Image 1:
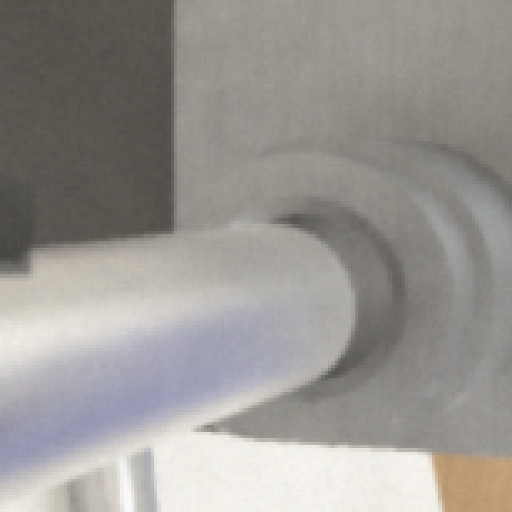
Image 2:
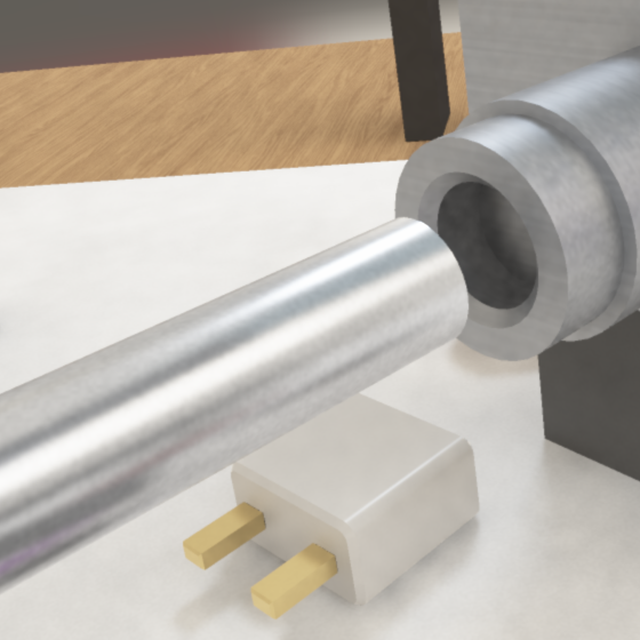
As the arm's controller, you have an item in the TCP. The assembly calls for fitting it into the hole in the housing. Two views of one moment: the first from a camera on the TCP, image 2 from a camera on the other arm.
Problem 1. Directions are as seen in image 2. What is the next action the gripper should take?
It's lined up and straight, so slide it straight in.
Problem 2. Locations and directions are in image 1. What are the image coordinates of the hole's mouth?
(301, 298)
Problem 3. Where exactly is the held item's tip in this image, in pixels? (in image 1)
(270, 306)
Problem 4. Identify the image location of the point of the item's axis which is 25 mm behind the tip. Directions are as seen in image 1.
(189, 327)
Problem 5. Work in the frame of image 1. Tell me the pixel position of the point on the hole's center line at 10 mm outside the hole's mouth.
(274, 305)
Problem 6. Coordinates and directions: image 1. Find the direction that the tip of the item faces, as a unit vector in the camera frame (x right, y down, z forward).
[0.52, -0.03, 0.85]
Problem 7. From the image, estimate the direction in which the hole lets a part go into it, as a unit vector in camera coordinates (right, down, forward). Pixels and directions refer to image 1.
[0.52, -0.03, 0.85]
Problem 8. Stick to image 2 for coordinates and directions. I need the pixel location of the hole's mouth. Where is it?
(474, 251)
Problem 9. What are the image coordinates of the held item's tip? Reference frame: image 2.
(420, 280)
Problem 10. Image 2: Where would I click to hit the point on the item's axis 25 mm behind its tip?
(264, 358)
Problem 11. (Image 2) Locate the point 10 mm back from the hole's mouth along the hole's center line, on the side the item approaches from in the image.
(421, 277)
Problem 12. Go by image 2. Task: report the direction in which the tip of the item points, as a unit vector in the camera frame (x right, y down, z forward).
[0.73, -0.32, 0.60]
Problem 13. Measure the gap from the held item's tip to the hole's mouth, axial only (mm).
11 mm
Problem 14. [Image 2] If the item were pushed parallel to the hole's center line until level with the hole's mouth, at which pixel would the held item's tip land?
(475, 252)
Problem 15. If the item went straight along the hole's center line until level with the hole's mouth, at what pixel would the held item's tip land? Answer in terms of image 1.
(299, 299)
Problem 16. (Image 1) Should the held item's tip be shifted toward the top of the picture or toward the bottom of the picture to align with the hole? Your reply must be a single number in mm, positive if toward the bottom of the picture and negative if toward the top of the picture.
0
